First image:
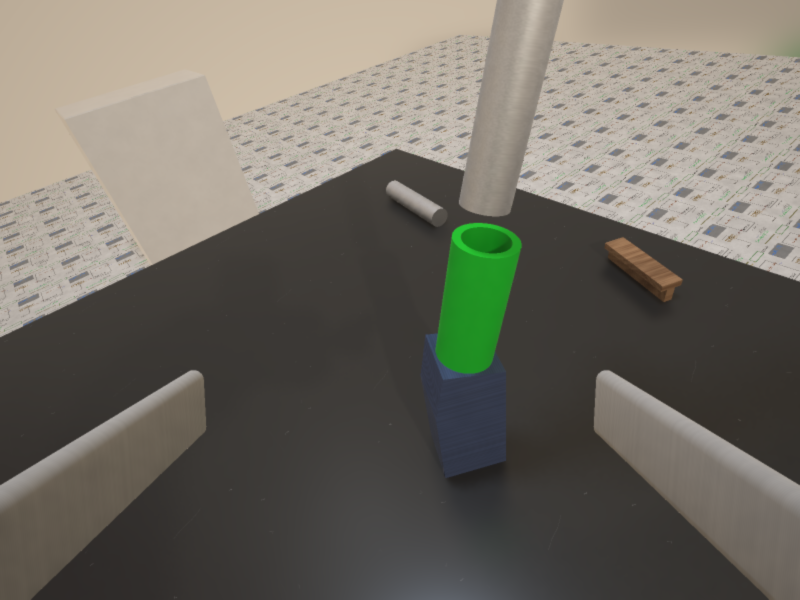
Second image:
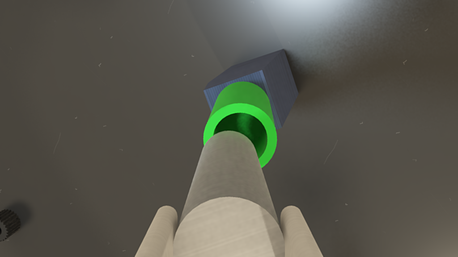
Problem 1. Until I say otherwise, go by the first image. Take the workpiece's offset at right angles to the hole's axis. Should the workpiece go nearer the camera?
No
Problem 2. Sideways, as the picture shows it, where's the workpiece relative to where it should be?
Too far left
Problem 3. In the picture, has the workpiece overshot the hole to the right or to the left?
It has overshot to the left.
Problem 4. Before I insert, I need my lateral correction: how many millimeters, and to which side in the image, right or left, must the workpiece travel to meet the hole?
4.1 mm, right
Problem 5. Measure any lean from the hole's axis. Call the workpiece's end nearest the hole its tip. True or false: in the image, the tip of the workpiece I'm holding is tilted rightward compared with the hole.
False
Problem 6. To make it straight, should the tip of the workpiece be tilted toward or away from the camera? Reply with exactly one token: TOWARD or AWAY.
AWAY
